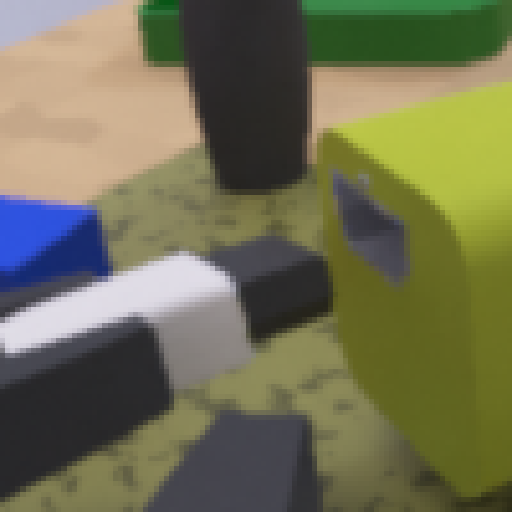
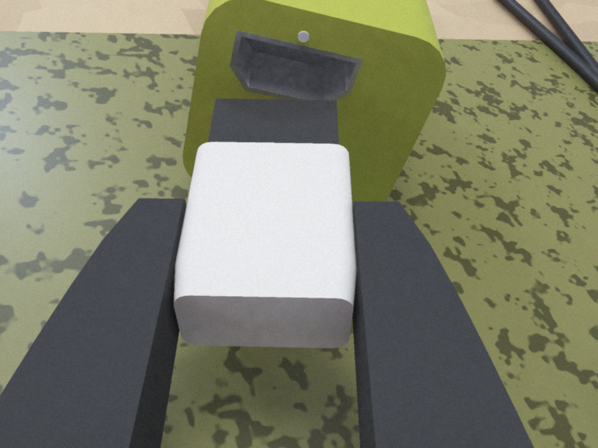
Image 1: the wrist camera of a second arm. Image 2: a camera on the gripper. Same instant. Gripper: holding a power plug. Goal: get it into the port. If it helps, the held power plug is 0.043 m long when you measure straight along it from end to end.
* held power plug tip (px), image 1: [305, 273]
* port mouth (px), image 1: [370, 231]
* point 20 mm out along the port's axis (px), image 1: [239, 273]
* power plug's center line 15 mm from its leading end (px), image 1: [207, 308]
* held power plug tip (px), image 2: [276, 120]
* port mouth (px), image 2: [292, 73]
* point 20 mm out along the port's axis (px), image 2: [291, 139]
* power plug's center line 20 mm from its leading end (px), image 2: [271, 198]
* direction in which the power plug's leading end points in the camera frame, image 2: [0.02, -0.73, 0.68]
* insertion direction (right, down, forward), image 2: [0.02, -0.71, 0.70]
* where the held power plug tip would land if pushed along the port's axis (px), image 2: [278, 90]
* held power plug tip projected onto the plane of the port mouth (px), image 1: [367, 253]
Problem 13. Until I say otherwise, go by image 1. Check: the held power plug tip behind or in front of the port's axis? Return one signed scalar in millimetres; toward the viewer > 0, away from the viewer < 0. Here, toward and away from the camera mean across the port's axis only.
-3.7
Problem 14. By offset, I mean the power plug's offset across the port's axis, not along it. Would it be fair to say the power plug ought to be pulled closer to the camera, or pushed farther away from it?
pulled
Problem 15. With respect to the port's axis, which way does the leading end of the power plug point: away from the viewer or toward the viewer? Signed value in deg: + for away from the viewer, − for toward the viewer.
-1
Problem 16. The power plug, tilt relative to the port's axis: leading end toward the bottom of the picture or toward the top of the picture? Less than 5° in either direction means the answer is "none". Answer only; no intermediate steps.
none
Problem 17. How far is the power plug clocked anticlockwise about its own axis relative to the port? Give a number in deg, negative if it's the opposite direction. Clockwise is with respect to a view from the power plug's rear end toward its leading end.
14
